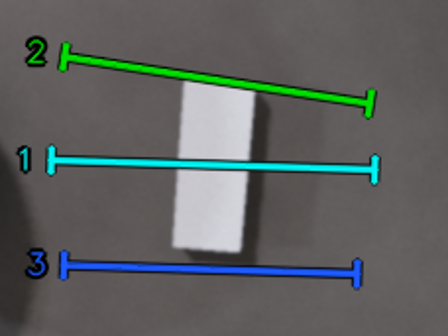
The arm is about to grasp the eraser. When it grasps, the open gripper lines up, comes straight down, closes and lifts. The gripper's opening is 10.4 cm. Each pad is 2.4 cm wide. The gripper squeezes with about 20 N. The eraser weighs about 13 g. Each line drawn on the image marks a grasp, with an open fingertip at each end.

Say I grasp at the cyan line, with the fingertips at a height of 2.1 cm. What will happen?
The fingers miss it, and close on air.
